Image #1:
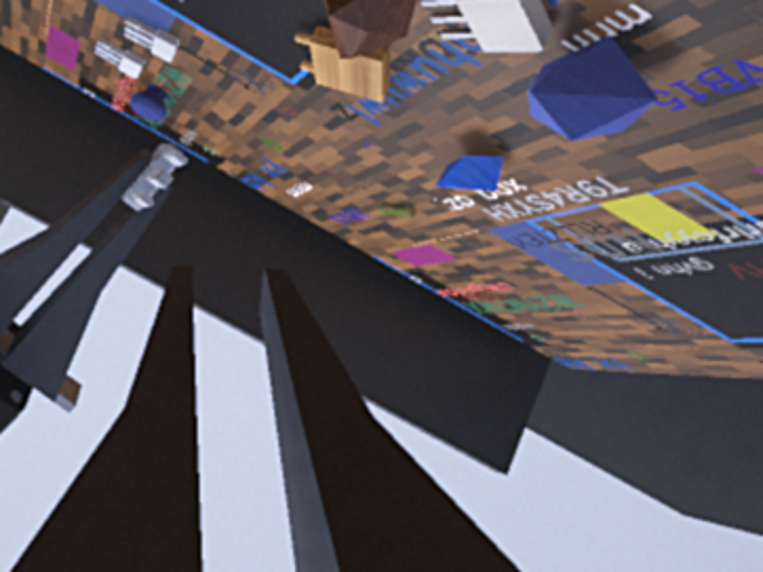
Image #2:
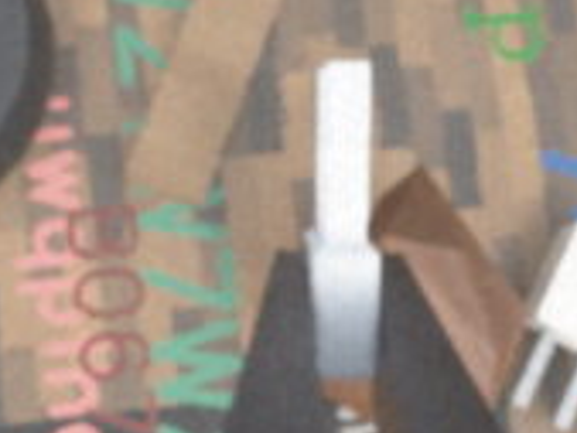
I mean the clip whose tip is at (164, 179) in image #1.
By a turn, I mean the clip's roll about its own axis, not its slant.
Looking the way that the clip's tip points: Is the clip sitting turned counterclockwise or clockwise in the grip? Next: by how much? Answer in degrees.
0 degrees
